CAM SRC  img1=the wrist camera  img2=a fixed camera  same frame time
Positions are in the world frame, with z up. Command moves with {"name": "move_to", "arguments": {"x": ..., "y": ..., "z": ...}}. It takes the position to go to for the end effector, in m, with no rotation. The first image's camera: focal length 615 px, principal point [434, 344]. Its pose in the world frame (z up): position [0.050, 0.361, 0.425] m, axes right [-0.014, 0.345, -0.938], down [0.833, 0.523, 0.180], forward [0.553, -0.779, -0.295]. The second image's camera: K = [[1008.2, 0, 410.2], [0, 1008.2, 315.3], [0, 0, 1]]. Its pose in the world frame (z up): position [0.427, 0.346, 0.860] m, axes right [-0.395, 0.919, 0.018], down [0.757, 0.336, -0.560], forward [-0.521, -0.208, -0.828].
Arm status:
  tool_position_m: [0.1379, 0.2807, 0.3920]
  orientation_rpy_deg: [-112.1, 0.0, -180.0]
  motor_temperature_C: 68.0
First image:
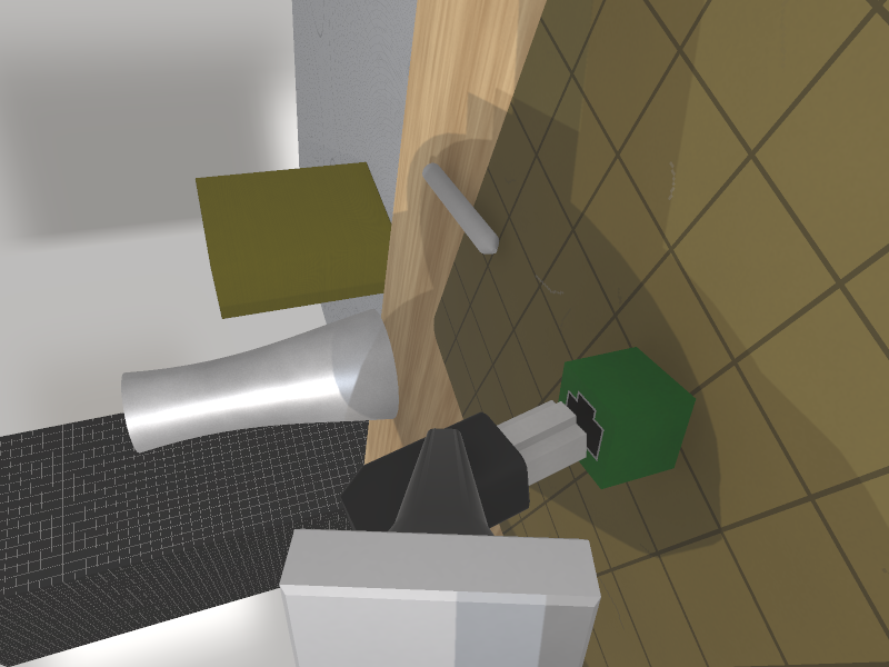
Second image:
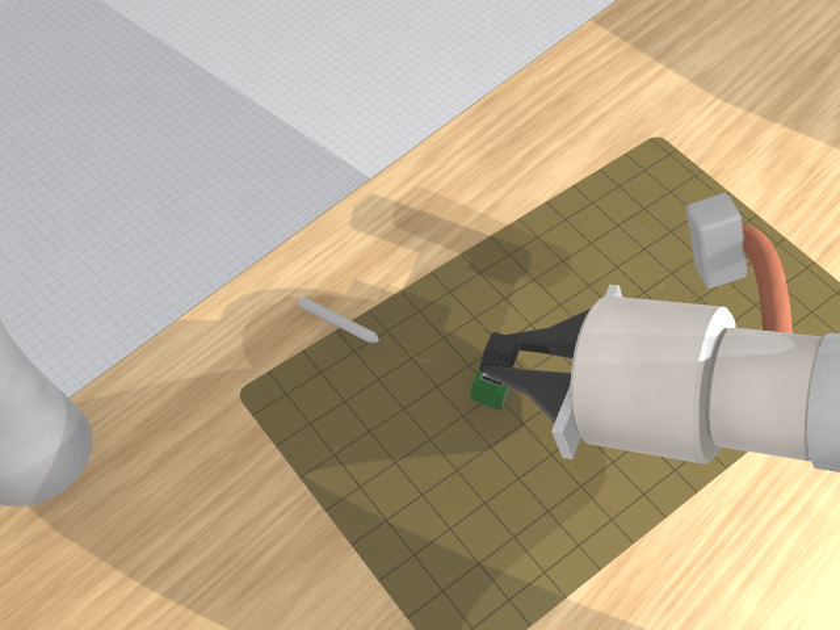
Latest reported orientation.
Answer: [-112.1, 0.0, -180.0]

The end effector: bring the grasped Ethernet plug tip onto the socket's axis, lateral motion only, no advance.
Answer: {"name": "move_to", "arguments": {"x": 0.1379, "y": 0.2808, "z": 0.3920}}
